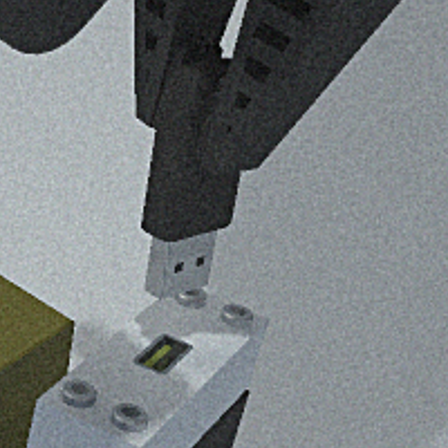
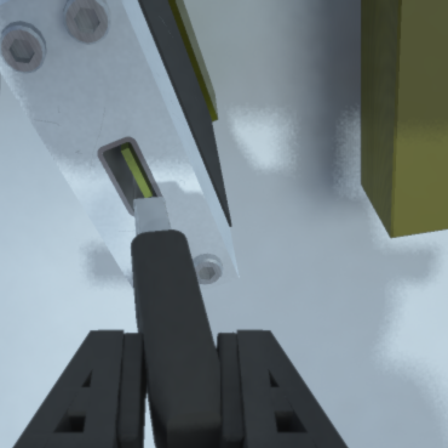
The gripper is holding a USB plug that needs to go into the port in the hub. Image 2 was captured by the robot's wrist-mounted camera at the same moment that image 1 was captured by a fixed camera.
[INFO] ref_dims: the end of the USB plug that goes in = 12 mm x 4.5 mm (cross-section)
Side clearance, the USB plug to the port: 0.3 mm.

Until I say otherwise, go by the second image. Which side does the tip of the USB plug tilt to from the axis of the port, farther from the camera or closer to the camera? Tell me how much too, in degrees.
2 degrees farther
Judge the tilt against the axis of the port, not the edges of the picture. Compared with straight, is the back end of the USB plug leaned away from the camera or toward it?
Toward the camera
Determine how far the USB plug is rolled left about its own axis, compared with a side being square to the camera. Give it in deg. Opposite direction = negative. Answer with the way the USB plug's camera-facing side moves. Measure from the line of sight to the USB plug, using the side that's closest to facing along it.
-7
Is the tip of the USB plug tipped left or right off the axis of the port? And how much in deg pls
5 degrees left
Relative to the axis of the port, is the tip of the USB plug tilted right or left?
Left
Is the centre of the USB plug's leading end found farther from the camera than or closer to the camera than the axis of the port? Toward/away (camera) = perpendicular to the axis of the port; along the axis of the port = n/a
Farther
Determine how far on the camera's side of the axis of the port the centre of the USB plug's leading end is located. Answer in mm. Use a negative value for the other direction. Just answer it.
-1.5
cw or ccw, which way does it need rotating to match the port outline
ccw
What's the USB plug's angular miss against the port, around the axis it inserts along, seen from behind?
21 degrees clockwise
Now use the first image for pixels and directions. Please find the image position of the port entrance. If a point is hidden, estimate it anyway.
(163, 354)
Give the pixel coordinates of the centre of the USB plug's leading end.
(175, 288)
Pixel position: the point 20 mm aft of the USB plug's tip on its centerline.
(193, 184)
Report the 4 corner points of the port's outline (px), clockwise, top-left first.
(136, 361), (165, 335), (189, 346), (161, 372)
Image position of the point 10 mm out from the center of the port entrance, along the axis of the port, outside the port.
(176, 307)
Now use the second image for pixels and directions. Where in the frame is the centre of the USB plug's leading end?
(150, 231)
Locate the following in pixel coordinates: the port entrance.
(132, 178)
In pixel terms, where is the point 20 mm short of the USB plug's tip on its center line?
(167, 319)
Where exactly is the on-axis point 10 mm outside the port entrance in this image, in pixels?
(132, 214)
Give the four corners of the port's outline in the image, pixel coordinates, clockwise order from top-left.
(101, 152), (130, 140), (161, 203), (134, 213)
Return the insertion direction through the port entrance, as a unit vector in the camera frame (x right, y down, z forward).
[-0.06, -0.75, 0.66]
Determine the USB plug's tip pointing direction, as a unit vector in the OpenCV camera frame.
[-0.15, -0.72, 0.67]
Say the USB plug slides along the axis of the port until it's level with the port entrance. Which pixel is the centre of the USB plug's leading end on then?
(148, 186)
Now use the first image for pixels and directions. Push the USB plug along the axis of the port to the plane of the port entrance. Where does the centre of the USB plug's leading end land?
(160, 345)
